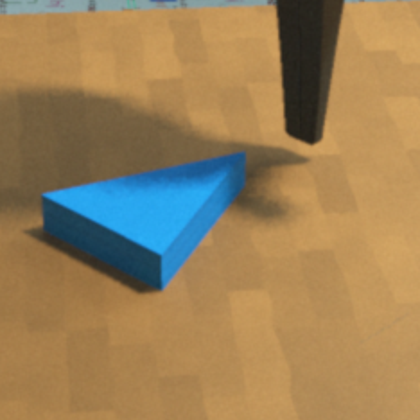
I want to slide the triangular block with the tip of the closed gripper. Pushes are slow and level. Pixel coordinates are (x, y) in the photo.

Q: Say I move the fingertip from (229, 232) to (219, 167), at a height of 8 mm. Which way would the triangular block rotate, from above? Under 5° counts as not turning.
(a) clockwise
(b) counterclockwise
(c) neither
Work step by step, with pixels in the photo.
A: In the photo, it goes mostly up.
The center of mass is at (151, 216). Projected to the push's height, it's at (151, 210).
The push's line passes right of the center of mass.
Pushing up, right of the center of mass, turns it counterclockwise.
Answer: b
